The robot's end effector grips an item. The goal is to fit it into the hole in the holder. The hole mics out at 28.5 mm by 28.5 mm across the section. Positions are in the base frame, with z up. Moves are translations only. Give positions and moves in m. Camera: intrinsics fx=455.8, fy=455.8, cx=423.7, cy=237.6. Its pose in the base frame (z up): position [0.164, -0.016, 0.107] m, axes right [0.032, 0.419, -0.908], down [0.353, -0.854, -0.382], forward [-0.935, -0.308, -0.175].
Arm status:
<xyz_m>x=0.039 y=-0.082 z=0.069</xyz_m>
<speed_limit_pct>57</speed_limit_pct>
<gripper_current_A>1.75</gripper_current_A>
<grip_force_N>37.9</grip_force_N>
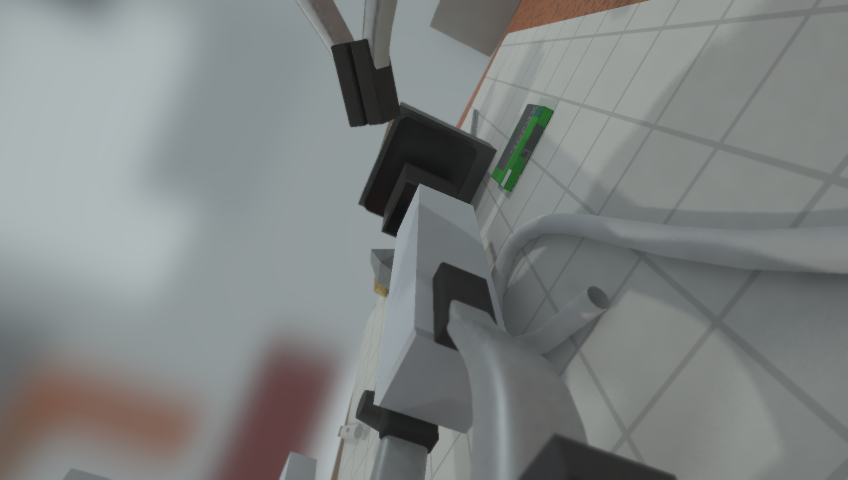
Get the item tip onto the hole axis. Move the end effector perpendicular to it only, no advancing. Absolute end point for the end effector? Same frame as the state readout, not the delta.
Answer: x=0.039 y=-0.087 z=0.074

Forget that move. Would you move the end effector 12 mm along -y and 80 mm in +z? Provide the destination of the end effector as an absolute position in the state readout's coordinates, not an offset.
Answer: x=0.039 y=-0.094 z=0.149
